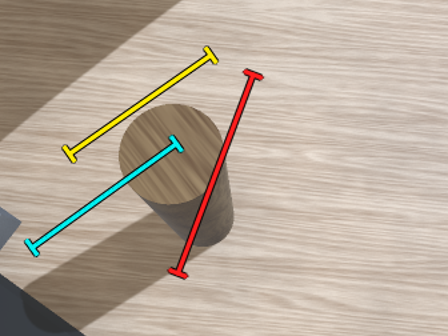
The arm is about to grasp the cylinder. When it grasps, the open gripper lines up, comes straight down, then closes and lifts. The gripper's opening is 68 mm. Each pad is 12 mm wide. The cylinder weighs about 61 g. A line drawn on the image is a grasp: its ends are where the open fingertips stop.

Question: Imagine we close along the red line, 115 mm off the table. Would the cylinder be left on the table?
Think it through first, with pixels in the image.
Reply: Open fingertips: (177, 273) and (253, 74)
Way in: clear.
Between the pads: nothing. They close 4 mm short of it.
Answer: Yes.
